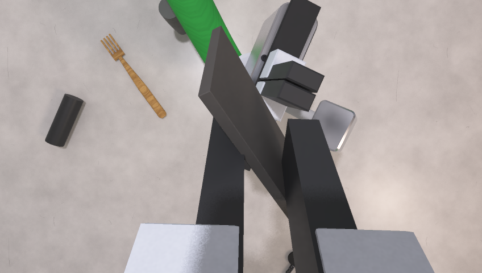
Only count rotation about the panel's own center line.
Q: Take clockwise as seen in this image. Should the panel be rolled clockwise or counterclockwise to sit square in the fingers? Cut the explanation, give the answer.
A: clockwise
